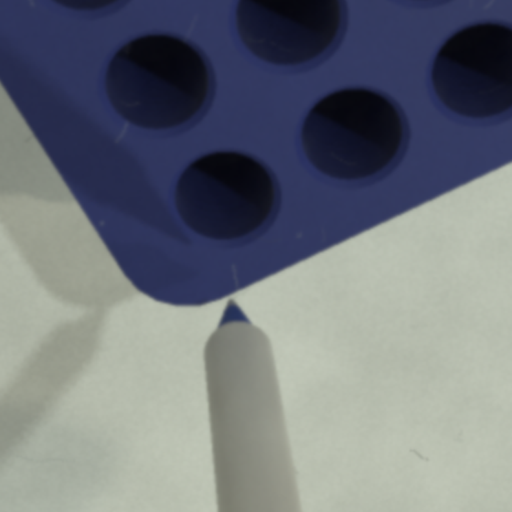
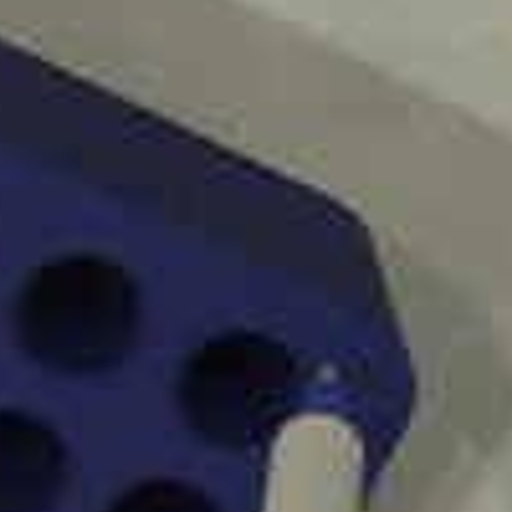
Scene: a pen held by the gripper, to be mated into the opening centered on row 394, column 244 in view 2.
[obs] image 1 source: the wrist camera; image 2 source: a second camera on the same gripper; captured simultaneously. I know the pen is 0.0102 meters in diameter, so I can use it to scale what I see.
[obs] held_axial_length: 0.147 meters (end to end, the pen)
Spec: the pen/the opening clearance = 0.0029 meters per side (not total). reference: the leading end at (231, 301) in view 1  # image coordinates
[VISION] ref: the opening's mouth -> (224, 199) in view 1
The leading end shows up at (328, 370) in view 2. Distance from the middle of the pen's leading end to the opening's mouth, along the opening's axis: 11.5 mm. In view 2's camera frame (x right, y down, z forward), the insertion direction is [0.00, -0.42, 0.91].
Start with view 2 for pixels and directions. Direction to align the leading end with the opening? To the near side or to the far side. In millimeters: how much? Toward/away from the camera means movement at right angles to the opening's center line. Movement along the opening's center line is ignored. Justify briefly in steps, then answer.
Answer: View 2: leading end at (328, 370), opening at (244, 394)
View 1: leading end at (231, 301), opening at (224, 199)
Let g be the gap along the axis, d the offset away from view 2's camera, and s the offset to the right in view 2
s ≈ 10.8 mm
In view 2 it looks -1.6 mm out along the axis: 0.37 g + 0.93 d - 0.05 s = -1.6
In view 1 it looks 16.2 mm out along the axis: 0.47 g - 0.46 d + 0.75 s = 16.2
Solving: g = 11.6 mm, d = -5.8 mm
Final answer: 5.8 mm to the far side
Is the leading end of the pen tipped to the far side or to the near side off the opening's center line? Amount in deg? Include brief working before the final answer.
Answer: Leading end at (328, 370)
30 mm back along its center line: (313, 493)
If it were straight, that would be at (351, 468)
The difference has a component of 19.9 px to the far side
At about 8.35 px/mm, that's 19.9 / 8.35 = 2.4 mm
Its rear end leans asin(2.4 / 30) = 5° that way, so its leading end points to the near side
Final answer: 5° to the near side
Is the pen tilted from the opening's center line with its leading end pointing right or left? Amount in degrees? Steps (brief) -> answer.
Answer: Leading end at (328, 370)
30 mm back along its center line: (313, 493)
If it were straight, that would be at (351, 468)
The difference has a component of 41.8 px left
At about 9.2 px/mm, that's 41.8 / 9.2 = 4.5 mm
Its rear end leans asin(4.5 / 30) = 9° that way, so its leading end points right
Final answer: 9° right
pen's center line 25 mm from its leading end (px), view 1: (239, 364)
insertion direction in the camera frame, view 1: [-0.05, -0.50, 0.86]
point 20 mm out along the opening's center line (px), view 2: (251, 456)
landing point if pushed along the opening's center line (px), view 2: (321, 337)
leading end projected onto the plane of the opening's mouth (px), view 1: (227, 265)
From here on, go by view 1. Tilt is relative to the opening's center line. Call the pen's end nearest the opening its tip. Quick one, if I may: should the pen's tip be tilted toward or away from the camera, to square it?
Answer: Toward
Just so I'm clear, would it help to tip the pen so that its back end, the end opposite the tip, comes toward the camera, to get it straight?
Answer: No
